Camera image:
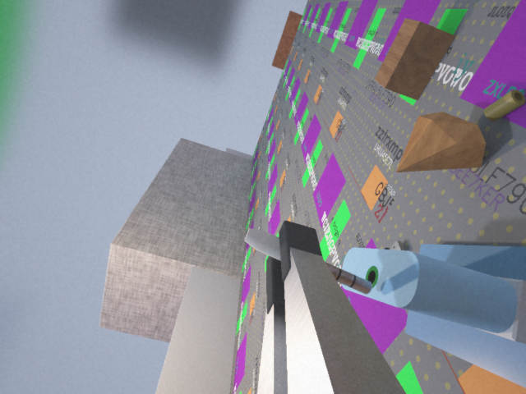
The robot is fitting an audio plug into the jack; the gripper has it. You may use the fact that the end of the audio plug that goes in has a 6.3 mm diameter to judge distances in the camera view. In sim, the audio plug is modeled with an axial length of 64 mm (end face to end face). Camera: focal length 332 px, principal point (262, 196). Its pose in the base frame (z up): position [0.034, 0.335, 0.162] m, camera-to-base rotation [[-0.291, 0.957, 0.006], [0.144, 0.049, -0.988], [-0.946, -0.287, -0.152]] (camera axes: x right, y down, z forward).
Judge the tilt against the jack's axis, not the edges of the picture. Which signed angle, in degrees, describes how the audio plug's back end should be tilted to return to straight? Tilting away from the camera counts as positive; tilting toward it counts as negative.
-6°
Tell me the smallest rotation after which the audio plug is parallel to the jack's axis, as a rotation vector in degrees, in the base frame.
[-7, 7, 0]
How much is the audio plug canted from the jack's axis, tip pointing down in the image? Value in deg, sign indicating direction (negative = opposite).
8
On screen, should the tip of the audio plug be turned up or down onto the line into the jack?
up
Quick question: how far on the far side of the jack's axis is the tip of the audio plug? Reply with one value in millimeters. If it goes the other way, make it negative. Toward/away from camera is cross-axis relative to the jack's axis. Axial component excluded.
-7.6
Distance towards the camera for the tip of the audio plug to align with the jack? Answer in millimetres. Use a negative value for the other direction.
-7.6
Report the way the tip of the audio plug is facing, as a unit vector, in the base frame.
[0.13, 0.12, -0.98]
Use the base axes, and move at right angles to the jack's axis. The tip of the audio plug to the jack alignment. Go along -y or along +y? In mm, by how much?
-y, 8.5 mm
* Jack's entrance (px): (371, 277)
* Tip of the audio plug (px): (369, 288)
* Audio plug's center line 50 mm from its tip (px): (273, 246)
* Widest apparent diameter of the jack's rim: 14 px
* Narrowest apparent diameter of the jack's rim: 7 px
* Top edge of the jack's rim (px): (373, 270)
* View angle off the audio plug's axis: 66°
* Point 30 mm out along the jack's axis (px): (316, 261)
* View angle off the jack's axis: 61°
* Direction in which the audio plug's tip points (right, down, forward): [0.91, 0.41, 0.03]
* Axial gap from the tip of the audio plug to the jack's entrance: 4.1 mm
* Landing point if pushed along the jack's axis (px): (377, 290)
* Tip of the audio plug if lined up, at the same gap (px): (364, 275)
